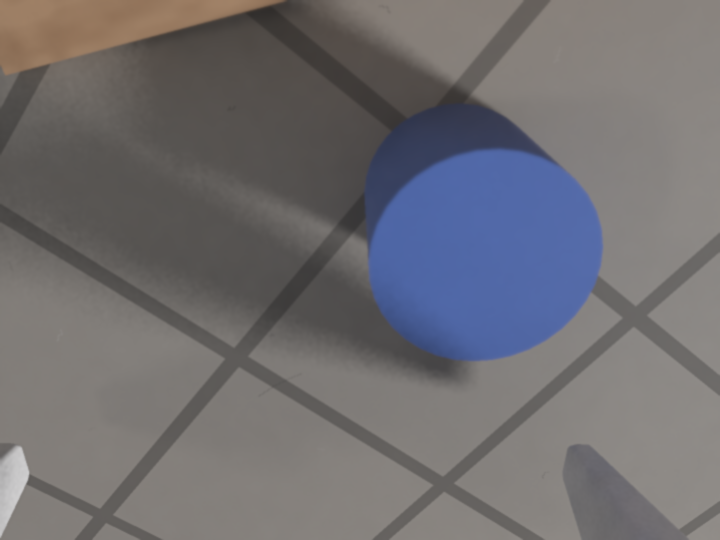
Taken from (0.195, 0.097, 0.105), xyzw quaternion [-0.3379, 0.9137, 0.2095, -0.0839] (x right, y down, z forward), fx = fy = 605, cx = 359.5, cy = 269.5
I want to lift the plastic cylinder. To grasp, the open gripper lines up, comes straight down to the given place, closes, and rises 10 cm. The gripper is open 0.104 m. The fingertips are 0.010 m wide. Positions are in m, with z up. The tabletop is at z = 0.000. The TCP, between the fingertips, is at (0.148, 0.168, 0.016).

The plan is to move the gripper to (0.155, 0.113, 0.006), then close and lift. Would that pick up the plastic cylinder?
Yes.

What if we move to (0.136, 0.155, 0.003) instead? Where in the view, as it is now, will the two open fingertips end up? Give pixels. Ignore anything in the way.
(140, 406) and (632, 408)

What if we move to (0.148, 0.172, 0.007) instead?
(39, 437) and (539, 438)
